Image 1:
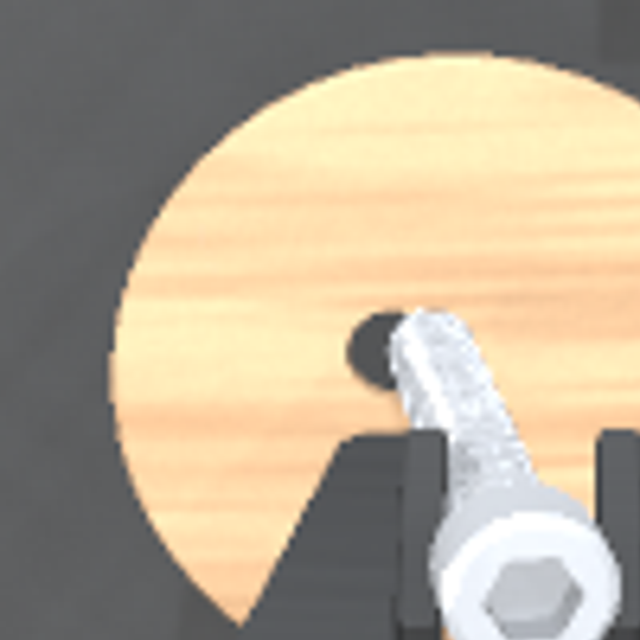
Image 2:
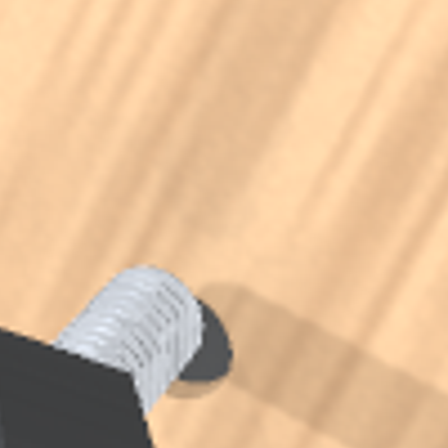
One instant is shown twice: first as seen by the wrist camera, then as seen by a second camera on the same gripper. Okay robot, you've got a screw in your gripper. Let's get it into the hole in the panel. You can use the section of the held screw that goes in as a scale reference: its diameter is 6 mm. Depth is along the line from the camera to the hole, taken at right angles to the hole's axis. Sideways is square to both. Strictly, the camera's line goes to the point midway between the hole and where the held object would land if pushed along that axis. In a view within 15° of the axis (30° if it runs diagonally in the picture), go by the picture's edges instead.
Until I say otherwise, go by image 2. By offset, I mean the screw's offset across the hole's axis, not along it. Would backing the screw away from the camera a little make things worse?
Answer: No
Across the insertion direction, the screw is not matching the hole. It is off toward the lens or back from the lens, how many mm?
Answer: Toward the lens, 2.5 mm.
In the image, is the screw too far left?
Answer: Yes
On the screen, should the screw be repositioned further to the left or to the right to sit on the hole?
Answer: It should be repositioned further to the right.
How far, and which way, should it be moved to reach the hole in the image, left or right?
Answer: 1.7 mm right
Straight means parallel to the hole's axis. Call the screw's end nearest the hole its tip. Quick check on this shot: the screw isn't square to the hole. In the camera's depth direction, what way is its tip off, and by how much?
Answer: Away from the camera, 9°
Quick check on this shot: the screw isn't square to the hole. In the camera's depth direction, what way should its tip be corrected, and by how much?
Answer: Toward the camera, 9°
